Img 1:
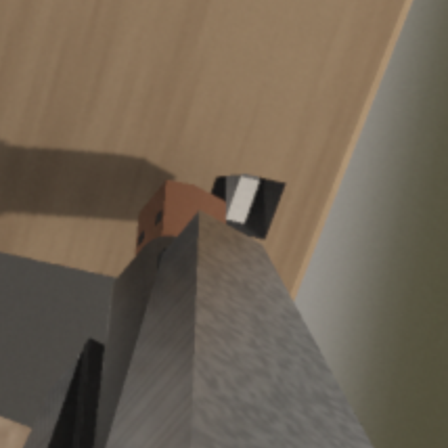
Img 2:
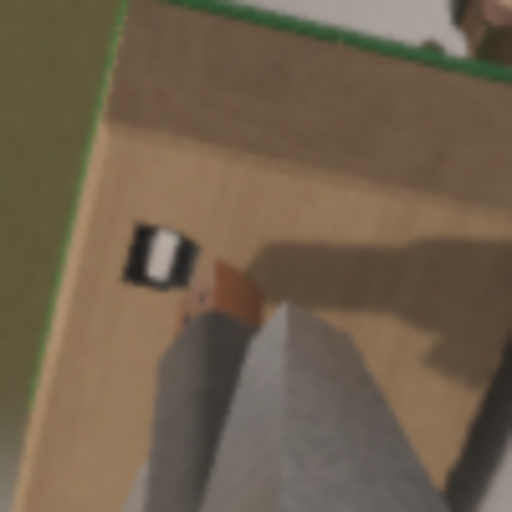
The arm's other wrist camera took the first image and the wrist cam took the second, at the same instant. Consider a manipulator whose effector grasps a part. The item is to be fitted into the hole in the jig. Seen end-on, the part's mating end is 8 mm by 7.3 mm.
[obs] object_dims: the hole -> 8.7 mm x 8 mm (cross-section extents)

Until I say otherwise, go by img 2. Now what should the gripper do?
Twist the part 19° counterclockwise, as seen from its rear end. Move the part 7.3 mm left and 1.6 mm toward the camera. Then push it straight in.
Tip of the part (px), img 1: (179, 209)
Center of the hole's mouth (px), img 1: (242, 204)
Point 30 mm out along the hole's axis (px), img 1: (243, 401)
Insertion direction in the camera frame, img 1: [0.01, -0.46, 0.89]
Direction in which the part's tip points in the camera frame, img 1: [0.01, -0.46, 0.89]
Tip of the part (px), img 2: (223, 294)
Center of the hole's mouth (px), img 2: (162, 259)
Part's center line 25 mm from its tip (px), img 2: (218, 437)
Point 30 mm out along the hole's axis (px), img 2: (144, 427)
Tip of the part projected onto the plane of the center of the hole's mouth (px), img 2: (224, 275)
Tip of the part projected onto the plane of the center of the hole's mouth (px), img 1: (180, 188)

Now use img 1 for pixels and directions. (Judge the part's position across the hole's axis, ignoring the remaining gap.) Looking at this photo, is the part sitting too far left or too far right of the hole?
It's sitting too far left.
